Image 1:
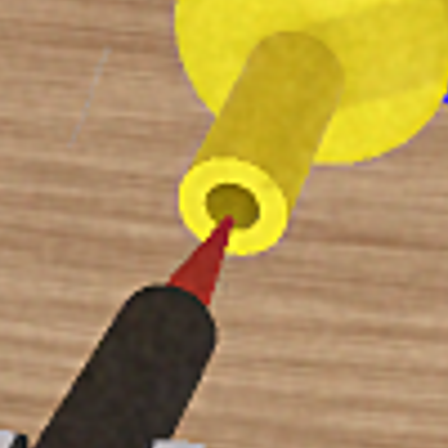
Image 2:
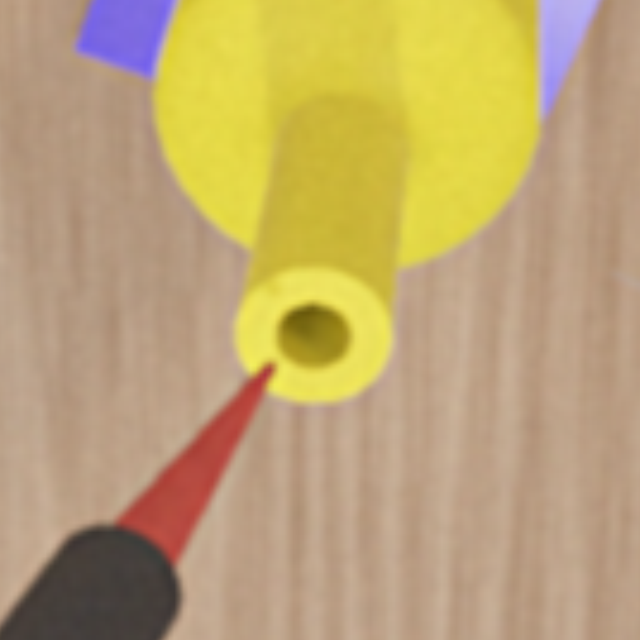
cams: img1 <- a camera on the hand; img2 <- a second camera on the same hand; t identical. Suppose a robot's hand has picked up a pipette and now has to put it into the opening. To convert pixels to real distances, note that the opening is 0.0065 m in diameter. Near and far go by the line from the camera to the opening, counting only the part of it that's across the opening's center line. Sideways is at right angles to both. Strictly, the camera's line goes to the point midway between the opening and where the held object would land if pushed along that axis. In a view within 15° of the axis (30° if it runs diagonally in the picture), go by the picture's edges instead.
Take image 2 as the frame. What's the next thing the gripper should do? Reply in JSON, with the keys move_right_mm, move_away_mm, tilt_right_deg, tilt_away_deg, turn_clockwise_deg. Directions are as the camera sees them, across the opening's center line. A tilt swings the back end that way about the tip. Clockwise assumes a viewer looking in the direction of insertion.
{"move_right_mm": 3.0, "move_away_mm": 1.2, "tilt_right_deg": 14, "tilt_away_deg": 2, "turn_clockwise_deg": 0}
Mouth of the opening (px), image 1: (232, 207)
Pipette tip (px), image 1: (228, 220)
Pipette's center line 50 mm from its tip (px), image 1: (122, 411)
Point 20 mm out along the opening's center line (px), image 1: (185, 306)
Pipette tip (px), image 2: (271, 366)
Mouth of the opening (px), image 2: (313, 336)
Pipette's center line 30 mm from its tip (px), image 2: (127, 570)
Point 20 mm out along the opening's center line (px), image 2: (291, 480)
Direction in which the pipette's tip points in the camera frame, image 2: [0.19, -0.27, 0.94]
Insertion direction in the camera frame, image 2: [-0.04, -0.36, 0.93]
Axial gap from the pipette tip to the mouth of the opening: 7.1 mm
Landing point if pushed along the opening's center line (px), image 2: (279, 318)
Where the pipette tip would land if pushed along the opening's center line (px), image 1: (244, 187)
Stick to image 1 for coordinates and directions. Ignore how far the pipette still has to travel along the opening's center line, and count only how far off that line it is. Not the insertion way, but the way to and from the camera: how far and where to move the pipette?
3.2 mm farther from the camera
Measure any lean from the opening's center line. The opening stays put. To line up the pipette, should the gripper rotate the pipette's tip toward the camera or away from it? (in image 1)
Rotate the tip 14° toward the camera.
